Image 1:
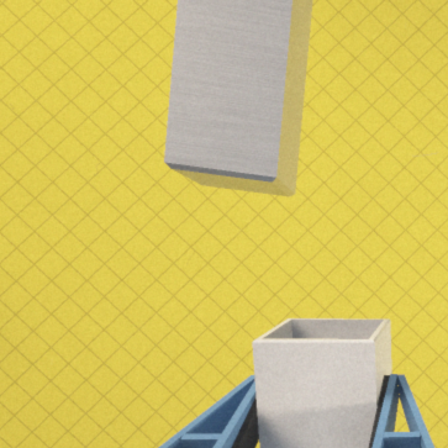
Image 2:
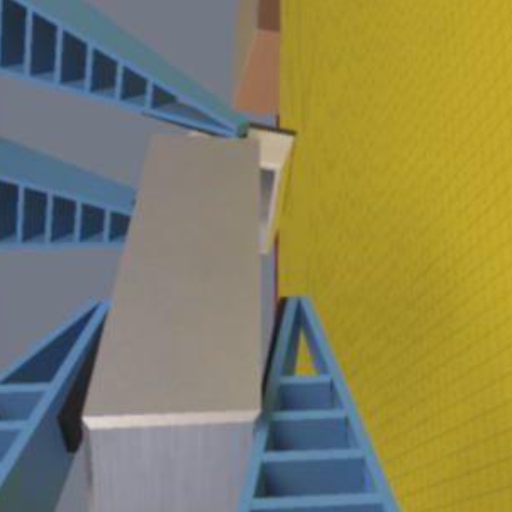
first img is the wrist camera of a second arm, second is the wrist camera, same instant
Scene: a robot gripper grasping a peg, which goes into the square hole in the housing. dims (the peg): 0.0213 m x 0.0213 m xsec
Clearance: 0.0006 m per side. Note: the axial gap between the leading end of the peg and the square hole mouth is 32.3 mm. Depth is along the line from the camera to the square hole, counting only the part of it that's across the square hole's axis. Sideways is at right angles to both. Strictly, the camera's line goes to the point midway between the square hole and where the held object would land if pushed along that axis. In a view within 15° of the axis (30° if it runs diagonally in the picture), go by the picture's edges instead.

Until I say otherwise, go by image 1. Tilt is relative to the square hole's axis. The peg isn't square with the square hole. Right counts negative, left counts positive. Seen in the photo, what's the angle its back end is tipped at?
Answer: -8°
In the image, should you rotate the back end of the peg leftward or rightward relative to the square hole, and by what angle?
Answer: Leftward, 8°
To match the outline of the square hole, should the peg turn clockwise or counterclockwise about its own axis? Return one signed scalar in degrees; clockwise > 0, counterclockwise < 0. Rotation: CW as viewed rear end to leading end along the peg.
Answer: 5
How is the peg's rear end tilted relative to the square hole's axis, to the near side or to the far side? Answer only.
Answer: Far side
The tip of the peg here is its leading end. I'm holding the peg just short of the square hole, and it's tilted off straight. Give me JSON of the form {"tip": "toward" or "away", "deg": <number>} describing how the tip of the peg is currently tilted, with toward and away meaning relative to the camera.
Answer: {"tip": "toward", "deg": 8}
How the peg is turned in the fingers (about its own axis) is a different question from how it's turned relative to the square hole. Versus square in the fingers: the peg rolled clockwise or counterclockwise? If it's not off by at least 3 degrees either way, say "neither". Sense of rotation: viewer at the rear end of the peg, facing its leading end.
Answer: Clockwise
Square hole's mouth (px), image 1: (327, 328)
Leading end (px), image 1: (235, 184)
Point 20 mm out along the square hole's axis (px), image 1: (323, 241)
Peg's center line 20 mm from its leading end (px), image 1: (243, 92)
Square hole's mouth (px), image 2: (225, 202)
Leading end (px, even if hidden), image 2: (207, 179)
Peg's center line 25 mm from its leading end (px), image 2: (200, 238)
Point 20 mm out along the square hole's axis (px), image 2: (208, 233)
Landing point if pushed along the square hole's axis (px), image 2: (234, 135)
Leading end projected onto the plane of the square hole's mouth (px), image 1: (245, 328)
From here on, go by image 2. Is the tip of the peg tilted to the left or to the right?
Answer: The tip is tilted to the left.
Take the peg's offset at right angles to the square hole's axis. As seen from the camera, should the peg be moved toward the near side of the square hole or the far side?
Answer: far
